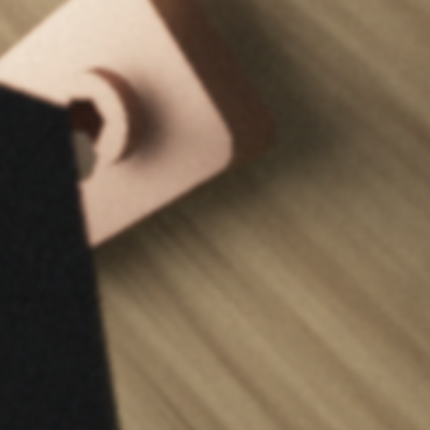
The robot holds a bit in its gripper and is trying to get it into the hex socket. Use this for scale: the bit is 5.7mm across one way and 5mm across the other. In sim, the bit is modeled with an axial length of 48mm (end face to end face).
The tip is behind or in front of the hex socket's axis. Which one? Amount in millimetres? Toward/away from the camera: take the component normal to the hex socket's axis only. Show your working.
Tip at (79, 154), hex socket at (83, 120)
Gap along the axis ≈ 6.6 mm
Pushed straight in, it lands at (116, 143)
Its miss has a component of 24.7 px toward the viewer
Scale that way ≈ 7.06 px/mm
Offset = 24.7 / 7.06 = 3.5 mm
=> In front, 3.5 mm

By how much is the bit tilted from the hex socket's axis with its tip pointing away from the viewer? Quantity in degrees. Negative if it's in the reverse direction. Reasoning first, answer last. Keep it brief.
If it were straight, the bit would be seen about 40° from end-on
It's seen about 38° from end-on
Its tail end leans 40 - 38 = 2° toward the viewer, so its tip points away from the viewer
=> 2

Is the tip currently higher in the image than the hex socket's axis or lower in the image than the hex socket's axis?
Lower
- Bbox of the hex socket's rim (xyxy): [63, 97, 104, 144]
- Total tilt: 5°
